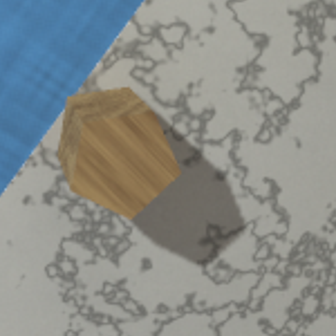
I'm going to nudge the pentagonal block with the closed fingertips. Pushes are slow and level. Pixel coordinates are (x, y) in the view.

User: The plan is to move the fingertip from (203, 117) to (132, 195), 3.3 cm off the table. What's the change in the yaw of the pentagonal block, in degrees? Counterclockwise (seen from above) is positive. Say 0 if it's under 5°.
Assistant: -44
